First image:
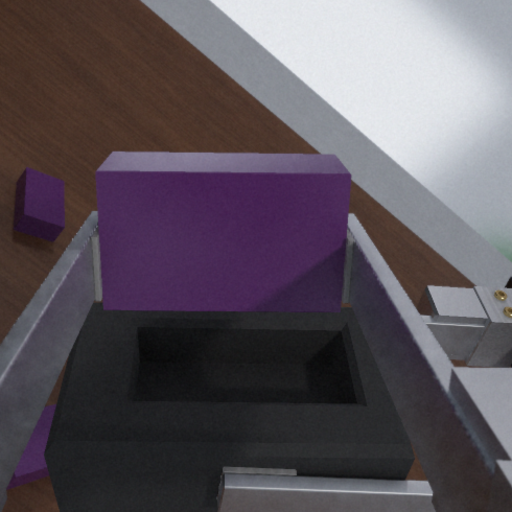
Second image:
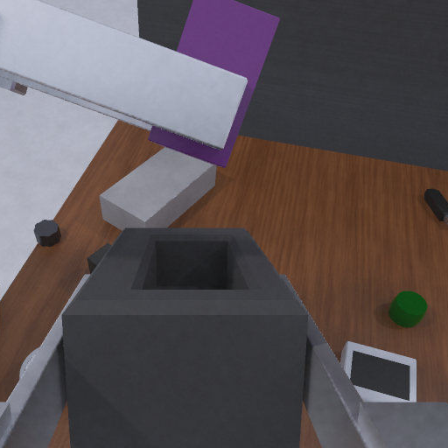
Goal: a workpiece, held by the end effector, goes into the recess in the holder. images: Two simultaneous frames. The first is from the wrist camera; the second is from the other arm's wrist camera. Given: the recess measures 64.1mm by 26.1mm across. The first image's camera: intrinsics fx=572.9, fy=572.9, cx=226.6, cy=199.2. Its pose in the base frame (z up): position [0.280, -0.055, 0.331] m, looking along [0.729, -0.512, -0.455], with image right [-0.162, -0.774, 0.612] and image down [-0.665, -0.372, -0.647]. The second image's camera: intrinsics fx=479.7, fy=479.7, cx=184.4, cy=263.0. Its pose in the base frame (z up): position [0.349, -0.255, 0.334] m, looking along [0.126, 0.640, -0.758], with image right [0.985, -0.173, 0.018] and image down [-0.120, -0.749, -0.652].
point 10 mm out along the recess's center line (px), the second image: [193, 222]
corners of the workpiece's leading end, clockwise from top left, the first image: [118, 275], [326, 278], [340, 313], [103, 310]
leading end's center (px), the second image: [187, 155]
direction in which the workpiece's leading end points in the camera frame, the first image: [-0.01, 0.95, 0.30]
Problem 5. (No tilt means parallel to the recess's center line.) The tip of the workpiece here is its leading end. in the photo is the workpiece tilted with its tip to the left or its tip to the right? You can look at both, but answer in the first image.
right
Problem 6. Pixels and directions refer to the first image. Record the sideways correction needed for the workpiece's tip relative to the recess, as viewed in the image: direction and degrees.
Left, 3°
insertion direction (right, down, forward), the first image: [-0.05, 0.80, 0.60]
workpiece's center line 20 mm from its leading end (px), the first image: [223, 221]
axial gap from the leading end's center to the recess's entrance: 29.1 mm
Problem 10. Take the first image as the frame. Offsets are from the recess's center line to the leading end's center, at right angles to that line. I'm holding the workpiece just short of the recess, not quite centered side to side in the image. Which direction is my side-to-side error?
Leftward.
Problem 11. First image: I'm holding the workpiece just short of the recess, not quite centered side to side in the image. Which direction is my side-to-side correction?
Rightward.
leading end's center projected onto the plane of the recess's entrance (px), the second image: [187, 250]
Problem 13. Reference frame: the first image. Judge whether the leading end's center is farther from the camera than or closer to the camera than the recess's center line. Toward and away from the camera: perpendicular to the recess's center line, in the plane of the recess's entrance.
closer
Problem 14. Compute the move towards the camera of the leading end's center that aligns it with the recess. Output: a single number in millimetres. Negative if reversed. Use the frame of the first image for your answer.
-2.2
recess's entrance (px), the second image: [193, 255]
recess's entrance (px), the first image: [241, 359]
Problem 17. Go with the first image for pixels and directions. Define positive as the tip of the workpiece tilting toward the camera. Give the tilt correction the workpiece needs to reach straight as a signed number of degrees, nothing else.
-19
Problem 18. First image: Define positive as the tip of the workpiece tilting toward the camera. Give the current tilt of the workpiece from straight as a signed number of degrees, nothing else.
19
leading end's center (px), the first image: [222, 293]
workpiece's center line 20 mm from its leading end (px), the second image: [211, 88]
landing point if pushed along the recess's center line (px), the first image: [218, 363]
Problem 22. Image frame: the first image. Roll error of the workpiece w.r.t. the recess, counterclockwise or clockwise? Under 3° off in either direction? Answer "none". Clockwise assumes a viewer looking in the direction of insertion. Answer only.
none
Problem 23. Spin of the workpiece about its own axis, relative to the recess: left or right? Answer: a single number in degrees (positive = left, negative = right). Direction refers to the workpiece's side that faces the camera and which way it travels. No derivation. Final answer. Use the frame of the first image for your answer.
1
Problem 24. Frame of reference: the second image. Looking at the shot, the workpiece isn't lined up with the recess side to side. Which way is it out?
Left
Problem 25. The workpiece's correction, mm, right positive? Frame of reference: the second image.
1.7 mm
